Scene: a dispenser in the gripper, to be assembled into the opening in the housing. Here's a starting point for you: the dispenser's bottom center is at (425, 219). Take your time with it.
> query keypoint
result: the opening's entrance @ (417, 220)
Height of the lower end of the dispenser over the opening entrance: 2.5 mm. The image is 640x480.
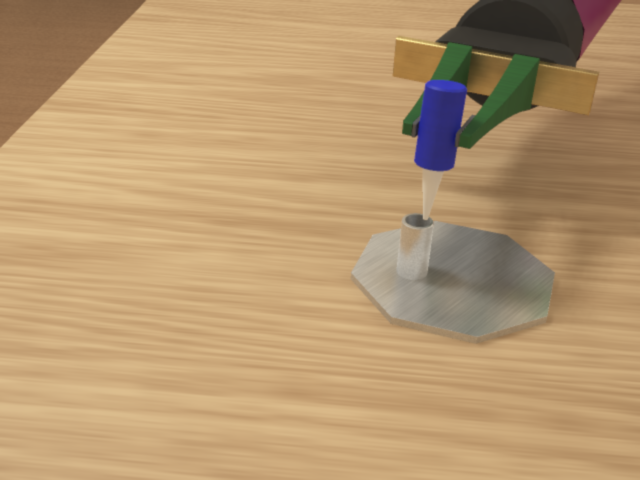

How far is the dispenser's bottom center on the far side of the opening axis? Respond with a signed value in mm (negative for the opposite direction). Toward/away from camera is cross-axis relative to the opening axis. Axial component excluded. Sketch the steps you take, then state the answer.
Bottom at (425, 219), opening at (417, 220)
Gap along the axis ≈ 2.5 mm
Pushed straight in, it lands at (424, 223)
Its miss has a component of 1.9 px toward the camera
Scale that way ≈ 0.96 px/mm
Offset = 1.9 / 0.96 = 2.0 mm
Answer: -2.0
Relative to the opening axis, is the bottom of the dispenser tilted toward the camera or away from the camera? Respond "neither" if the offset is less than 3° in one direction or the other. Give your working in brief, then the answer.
If it were straight, the dispenser would be seen about 61° from end-on
It's seen about 68° from end-on
Its top leans 68 - 61 = 7° away from the camera, so its bottom points toward the camera
Answer: Toward
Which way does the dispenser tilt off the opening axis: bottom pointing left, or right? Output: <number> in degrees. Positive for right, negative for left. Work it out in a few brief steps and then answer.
Bottom at (425, 219)
50 mm back along its center line: (440, 124)
If it were straight, that would be at (436, 128)
The difference has a component of 3.0 px right
At about 2.09 px/mm, that's 3.0 / 2.09 = 1.4 mm
Its top leans asin(1.4 / 50) = 2° that way, so its bottom points left
Answer: -2
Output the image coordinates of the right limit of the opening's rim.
(430, 222)
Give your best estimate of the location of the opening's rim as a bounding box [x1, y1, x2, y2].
[405, 214, 430, 227]
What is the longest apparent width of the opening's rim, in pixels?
26
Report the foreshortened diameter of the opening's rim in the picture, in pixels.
13
